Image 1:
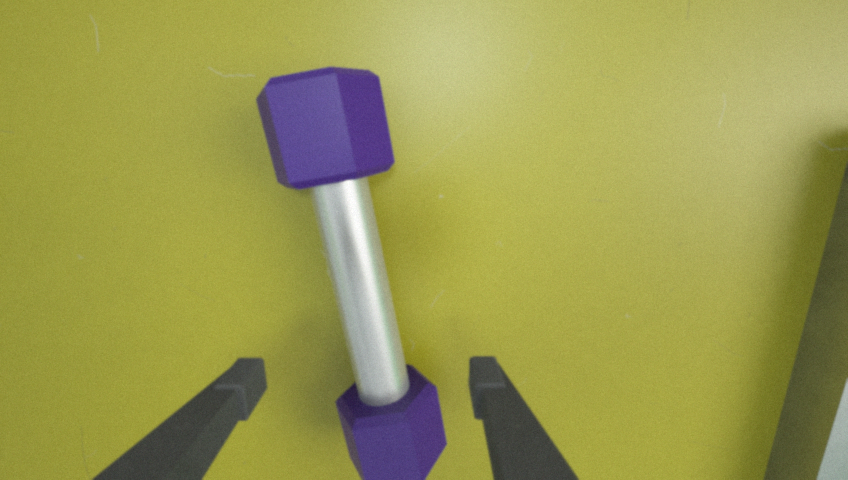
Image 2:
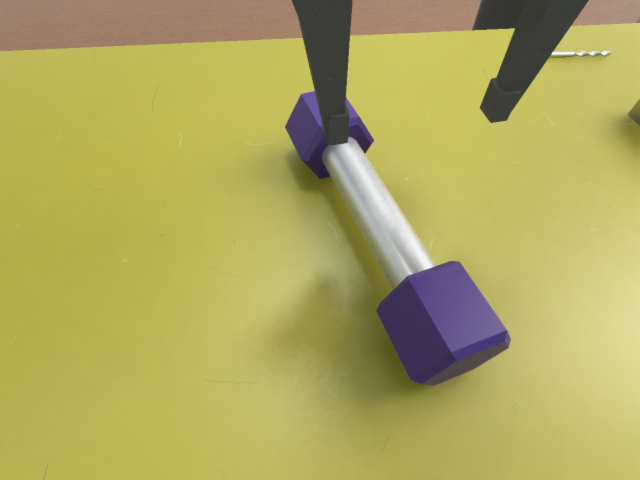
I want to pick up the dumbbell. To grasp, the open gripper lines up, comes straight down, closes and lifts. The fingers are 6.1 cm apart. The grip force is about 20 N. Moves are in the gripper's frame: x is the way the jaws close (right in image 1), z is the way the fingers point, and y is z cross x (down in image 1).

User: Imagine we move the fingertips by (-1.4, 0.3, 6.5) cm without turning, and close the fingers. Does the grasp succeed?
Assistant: Yes

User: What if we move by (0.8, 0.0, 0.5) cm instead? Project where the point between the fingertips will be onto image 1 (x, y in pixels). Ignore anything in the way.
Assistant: (395, 362)

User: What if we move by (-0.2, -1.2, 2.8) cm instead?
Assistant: (372, 299)

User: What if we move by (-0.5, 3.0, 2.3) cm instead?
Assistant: (366, 405)
